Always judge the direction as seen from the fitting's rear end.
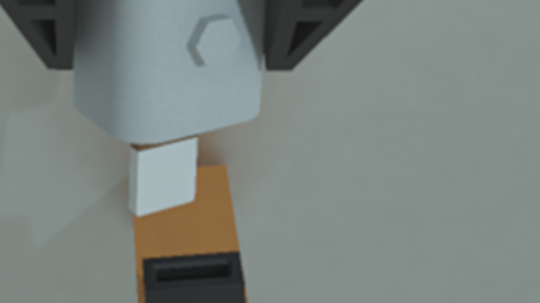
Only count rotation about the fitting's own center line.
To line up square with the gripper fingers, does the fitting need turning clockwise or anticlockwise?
Clockwise
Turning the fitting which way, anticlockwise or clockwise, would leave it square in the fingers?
Clockwise
